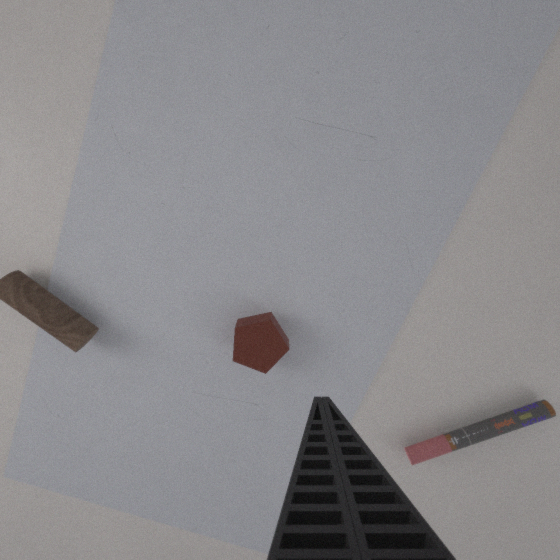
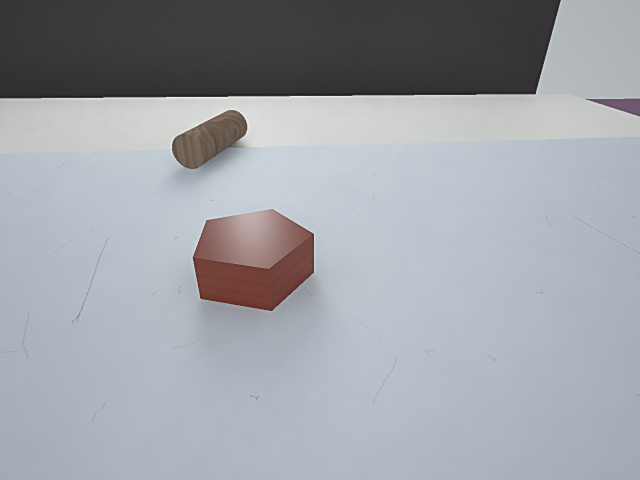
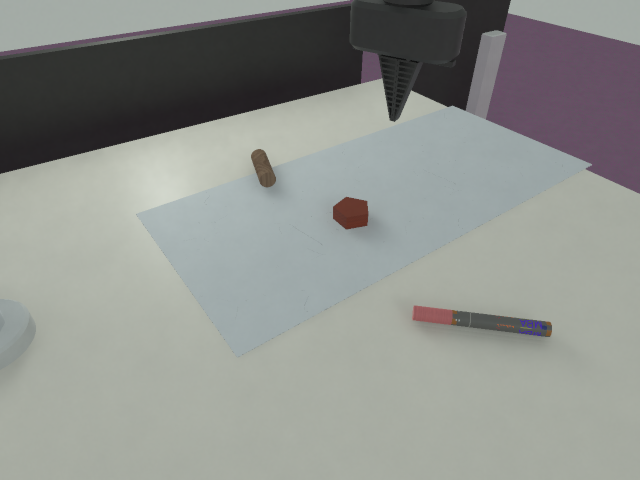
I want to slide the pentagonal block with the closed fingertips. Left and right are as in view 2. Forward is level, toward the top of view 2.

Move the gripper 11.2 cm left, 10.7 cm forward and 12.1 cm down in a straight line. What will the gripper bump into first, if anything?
Nothing
